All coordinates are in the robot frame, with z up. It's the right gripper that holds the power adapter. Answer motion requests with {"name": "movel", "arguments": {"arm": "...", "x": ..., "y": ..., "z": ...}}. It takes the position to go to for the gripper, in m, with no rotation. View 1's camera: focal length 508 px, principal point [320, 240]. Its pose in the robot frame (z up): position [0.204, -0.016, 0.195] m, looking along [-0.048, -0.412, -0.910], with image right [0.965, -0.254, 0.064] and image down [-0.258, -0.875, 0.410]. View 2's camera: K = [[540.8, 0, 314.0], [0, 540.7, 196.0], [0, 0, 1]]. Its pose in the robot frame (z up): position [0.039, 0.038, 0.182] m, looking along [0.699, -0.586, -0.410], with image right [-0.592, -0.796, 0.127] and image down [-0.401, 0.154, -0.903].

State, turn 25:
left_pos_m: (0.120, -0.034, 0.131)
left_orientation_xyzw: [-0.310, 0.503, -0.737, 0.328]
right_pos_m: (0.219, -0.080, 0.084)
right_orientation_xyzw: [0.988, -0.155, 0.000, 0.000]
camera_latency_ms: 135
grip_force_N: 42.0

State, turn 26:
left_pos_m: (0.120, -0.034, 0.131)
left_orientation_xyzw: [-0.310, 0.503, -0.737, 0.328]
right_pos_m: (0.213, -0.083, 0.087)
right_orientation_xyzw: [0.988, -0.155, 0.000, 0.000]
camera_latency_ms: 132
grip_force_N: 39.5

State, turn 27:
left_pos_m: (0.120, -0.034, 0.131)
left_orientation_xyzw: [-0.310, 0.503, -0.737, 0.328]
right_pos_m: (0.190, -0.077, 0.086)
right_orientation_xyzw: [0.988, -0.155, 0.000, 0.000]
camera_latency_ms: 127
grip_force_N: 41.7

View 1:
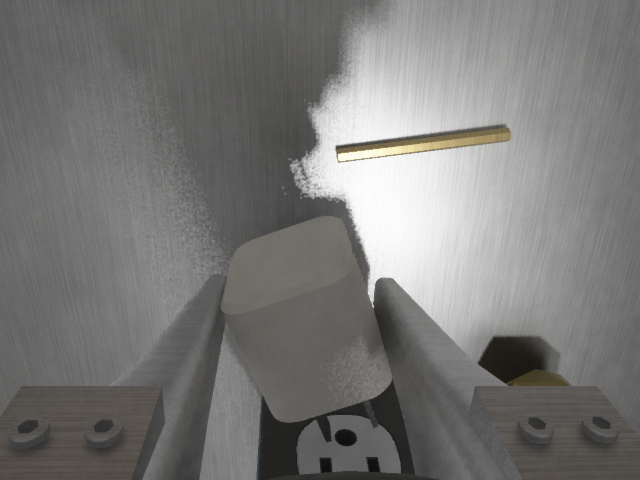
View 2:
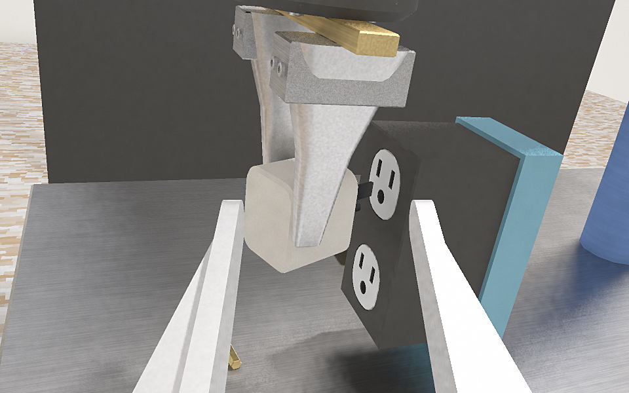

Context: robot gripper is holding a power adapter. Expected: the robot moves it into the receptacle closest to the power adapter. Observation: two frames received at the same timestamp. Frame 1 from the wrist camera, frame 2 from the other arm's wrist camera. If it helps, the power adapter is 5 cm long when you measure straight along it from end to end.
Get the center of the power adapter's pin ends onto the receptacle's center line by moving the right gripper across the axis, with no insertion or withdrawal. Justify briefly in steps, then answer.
Now at (0.190, -0.077, 0.086)
Move by (0.000, 0.000, 0.004)
x: 0.190 + 0.000 = 0.190
y: -0.077 + 0.000 = -0.077
z: 0.086 + 0.004 = 0.090
Final answer: {"name": "movel", "arguments": {"arm": "right", "x": 0.190, "y": -0.077, "z": 0.090}}

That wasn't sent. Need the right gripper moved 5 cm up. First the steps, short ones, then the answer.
Now at (0.190, -0.077, 0.086)
Move by (0.000, 0.000, 0.050)
x: 0.190 + 0.000 = 0.190
y: -0.077 + 0.000 = -0.077
z: 0.086 + 0.050 = 0.136
Final answer: {"name": "movel", "arguments": {"arm": "right", "x": 0.190, "y": -0.077, "z": 0.136}}
